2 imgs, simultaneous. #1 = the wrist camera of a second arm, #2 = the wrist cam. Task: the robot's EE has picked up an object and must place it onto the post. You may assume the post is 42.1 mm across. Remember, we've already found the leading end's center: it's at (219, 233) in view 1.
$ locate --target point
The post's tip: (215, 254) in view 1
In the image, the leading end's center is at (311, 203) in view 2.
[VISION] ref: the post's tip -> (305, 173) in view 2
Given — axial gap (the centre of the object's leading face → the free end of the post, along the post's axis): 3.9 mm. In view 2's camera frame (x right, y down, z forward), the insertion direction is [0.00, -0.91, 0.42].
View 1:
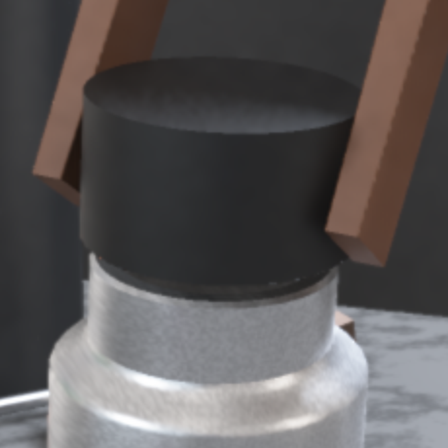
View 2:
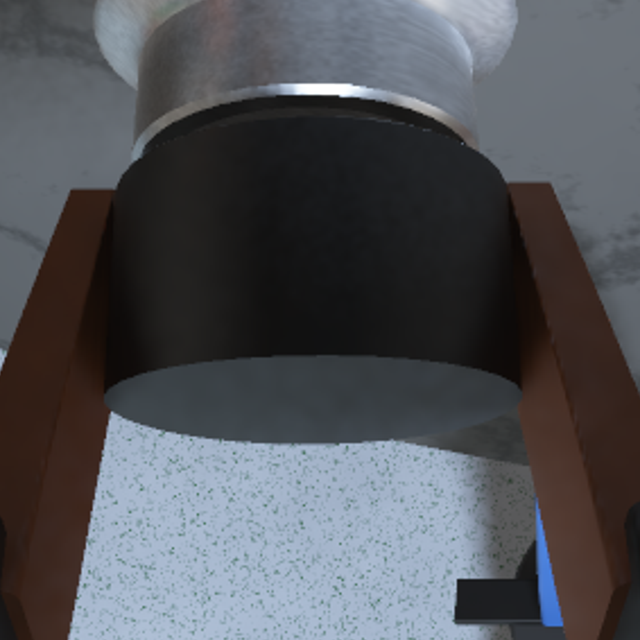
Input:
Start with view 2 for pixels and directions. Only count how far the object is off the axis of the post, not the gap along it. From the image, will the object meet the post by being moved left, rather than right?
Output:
Yes
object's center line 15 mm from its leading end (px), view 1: (223, 148)
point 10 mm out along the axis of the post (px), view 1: (217, 198)
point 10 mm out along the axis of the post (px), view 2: (306, 251)
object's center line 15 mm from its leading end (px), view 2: (312, 324)
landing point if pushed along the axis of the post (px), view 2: (311, 173)
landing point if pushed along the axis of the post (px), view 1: (218, 255)
